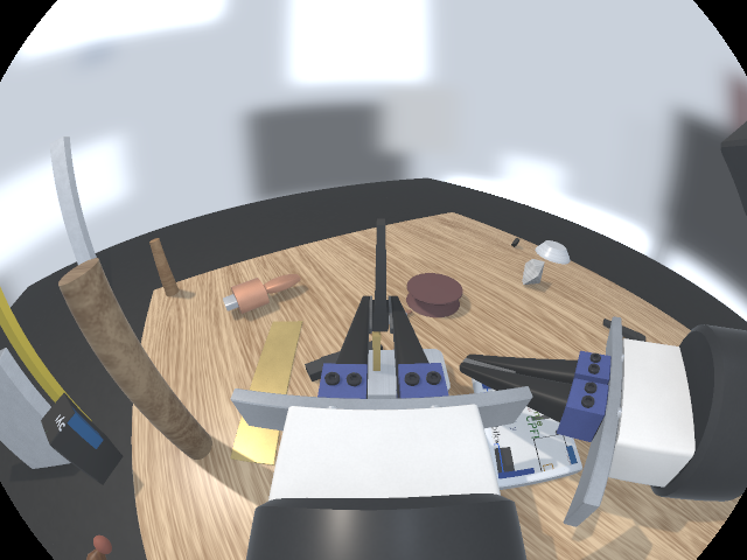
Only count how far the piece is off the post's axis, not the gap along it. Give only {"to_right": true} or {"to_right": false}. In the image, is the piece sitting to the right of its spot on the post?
{"to_right": true}
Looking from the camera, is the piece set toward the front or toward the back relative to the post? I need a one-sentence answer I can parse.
It is set toward the front.
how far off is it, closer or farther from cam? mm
closer, 1.6 mm
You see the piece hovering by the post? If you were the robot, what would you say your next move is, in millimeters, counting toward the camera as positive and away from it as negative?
-1.6 mm
